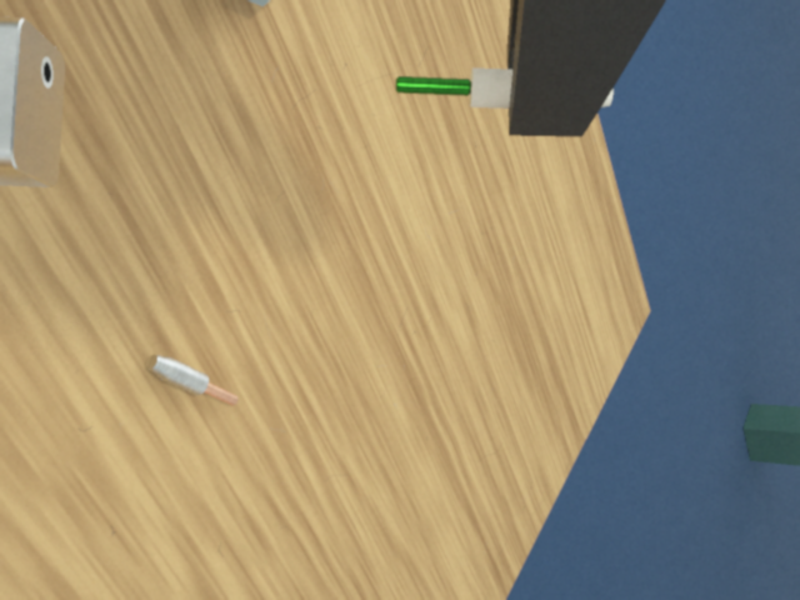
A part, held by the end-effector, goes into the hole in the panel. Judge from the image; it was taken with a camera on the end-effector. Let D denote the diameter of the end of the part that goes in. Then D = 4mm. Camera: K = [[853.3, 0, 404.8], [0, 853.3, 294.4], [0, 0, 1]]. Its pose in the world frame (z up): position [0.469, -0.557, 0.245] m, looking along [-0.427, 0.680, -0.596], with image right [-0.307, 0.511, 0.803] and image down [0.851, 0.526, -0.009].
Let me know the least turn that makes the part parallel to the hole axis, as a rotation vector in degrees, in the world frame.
[-2, -1, 0]
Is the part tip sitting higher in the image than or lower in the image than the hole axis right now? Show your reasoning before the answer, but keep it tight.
Tip at x=395, y=84, hole at x=47, y=72
Gap along the axis ≈ 80.0 mm
Pushed straight in, it lands at x=54, y=68
Its miss has a component of 4.2 px toward the top of the picture
Scale that way ≈ 4.46 px/mm
Offset = 4.2 / 4.46 = 0.9 mm
Answer: Higher
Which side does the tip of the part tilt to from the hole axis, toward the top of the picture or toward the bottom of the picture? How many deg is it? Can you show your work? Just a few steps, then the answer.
Tip at x=395, y=84
20 mm back along its center line: x=479, y=87
If it were straight, that would be at x=479, y=88
The difference has a component of 0.5 px toward the top of the picture
At about 4.31 px/mm, that's 0.5 / 4.31 = 0.1 mm
Its back end leans asin(0.1 / 20) = 0° that way
Answer: 0°
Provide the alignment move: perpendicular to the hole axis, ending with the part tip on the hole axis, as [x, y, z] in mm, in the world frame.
[3.6, -1.8, 2.7]
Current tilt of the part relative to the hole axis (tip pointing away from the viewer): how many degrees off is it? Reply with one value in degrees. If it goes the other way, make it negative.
2
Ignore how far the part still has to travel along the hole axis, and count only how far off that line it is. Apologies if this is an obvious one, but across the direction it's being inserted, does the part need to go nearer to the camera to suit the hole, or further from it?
nearer
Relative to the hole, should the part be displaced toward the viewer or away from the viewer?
Toward the viewer
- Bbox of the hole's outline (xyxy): [43, 62, 50, 82]
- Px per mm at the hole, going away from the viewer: 1.6
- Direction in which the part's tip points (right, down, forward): [-1.00, -0.04, -0.01]
